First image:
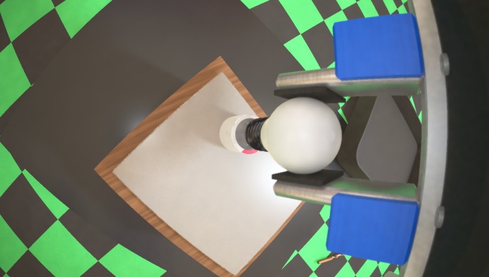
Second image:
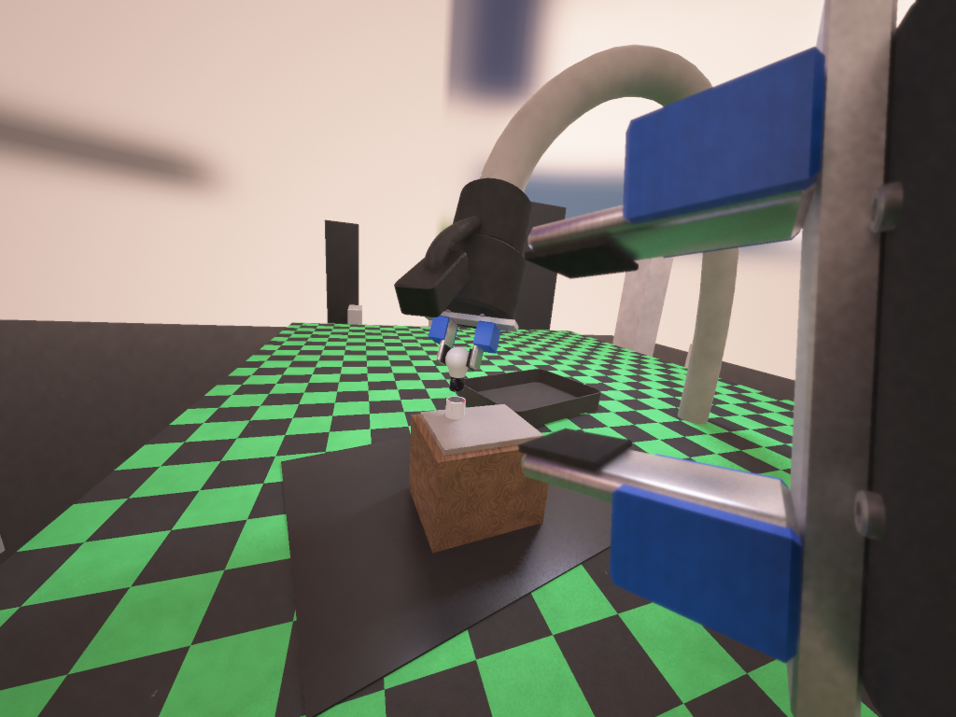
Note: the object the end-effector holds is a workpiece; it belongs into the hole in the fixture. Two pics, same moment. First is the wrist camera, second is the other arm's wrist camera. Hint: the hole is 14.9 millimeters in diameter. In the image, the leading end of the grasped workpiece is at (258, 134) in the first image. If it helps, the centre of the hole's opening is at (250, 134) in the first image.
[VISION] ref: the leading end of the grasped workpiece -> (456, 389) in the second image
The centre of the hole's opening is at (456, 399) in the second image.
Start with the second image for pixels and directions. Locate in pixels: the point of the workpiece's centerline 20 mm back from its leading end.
(457, 369)

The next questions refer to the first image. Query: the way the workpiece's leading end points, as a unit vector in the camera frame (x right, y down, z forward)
[-0.43, -0.03, 0.90]

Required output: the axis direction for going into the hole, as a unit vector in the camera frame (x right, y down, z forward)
[-0.43, -0.03, 0.90]

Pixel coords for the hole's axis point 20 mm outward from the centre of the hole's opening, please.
(273, 134)

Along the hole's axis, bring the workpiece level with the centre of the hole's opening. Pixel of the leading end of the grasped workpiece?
(248, 133)

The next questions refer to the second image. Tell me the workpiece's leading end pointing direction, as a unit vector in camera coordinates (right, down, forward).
[-0.08, 0.97, 0.24]

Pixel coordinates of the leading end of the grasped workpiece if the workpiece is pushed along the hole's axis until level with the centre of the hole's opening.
(455, 399)

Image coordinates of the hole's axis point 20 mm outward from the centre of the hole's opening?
(457, 379)

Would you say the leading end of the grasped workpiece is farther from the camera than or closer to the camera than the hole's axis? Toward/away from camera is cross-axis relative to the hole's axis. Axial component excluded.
closer

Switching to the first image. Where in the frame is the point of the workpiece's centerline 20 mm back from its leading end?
(286, 135)
